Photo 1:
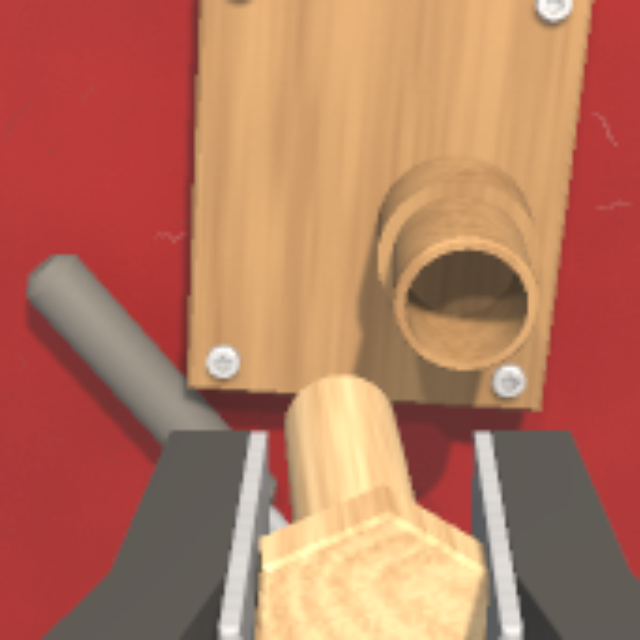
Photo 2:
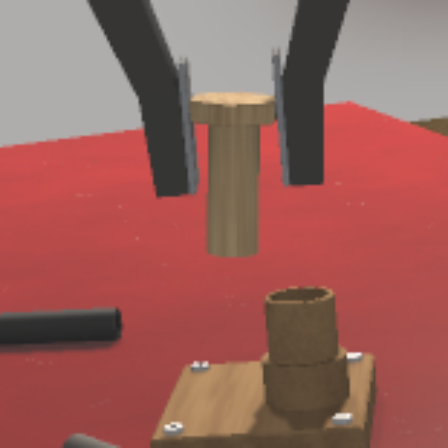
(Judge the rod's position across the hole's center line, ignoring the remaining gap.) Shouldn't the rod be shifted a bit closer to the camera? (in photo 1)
Yes

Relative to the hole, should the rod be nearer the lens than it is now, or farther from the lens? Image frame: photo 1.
Nearer

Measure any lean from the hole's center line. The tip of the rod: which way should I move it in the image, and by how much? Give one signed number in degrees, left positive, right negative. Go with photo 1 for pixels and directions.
-6°

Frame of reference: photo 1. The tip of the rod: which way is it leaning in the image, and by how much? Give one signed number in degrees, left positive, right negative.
6°

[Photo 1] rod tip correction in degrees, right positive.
6

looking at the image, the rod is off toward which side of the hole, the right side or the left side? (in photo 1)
the left side

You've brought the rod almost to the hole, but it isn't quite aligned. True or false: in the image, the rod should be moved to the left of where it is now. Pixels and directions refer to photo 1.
False

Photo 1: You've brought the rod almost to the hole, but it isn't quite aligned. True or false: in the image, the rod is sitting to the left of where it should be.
True
